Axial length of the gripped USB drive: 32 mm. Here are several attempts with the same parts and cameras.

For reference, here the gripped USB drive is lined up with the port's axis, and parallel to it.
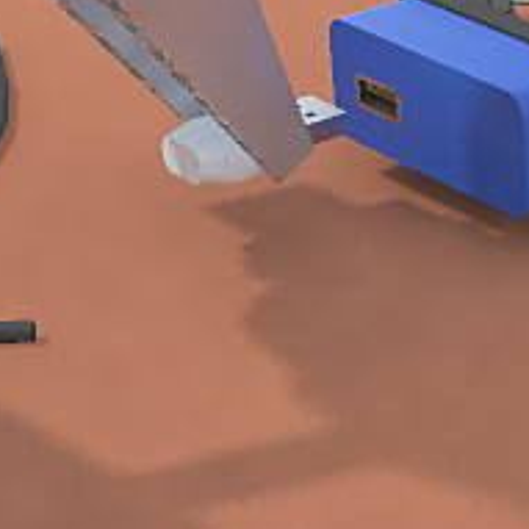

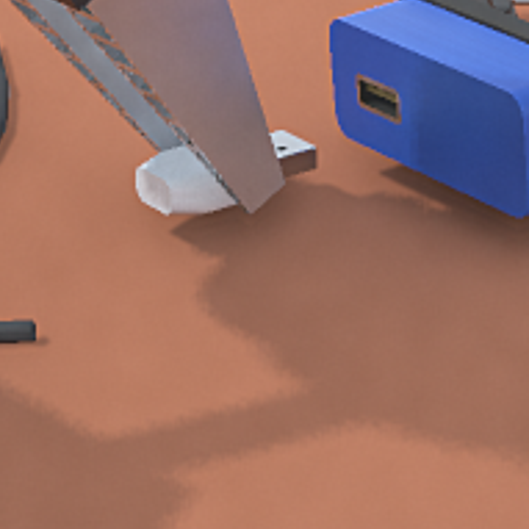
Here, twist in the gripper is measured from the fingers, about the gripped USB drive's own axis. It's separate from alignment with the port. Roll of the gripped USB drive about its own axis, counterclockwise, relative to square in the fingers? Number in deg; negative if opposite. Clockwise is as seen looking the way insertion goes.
0

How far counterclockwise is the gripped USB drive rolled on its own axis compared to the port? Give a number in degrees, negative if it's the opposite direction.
0

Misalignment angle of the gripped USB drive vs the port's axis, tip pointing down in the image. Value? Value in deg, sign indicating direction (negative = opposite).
2

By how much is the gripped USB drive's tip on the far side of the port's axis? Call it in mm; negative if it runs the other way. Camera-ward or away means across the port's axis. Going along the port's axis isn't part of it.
14.3

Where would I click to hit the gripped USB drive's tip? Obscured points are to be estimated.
(300, 149)

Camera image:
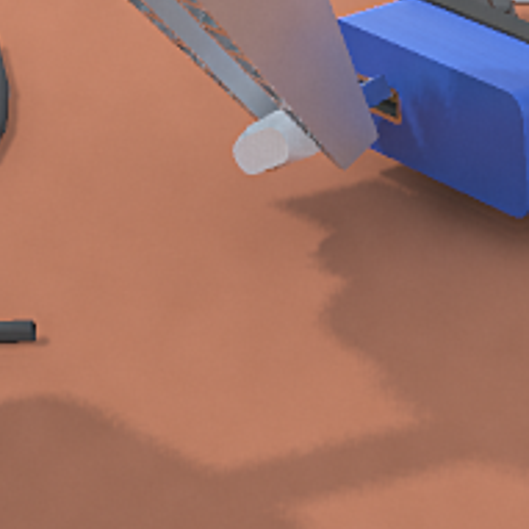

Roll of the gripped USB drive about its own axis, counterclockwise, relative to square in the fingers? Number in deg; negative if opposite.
27

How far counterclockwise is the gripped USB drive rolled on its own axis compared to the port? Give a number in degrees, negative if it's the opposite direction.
27

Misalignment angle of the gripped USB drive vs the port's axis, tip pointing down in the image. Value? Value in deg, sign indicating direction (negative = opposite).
-7

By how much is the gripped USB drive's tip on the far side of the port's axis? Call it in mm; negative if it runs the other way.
-0.7

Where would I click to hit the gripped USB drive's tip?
(366, 93)

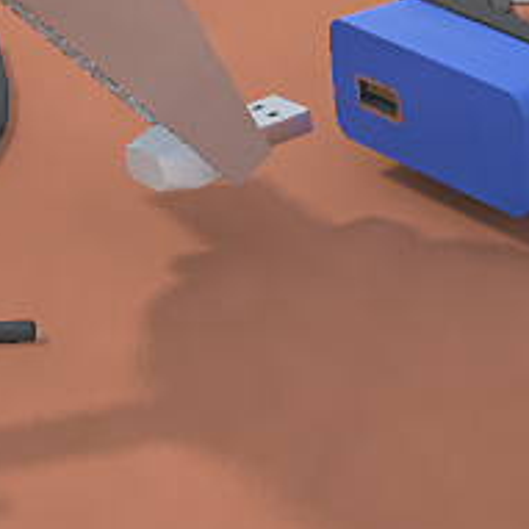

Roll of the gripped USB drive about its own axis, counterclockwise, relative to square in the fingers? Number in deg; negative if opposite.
-2

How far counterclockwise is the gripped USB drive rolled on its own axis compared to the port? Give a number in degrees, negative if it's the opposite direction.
3

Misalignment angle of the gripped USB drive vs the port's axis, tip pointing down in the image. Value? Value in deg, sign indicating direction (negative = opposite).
-3

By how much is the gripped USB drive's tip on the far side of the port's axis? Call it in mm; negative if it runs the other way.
-3.5

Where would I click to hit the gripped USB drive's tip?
(293, 112)
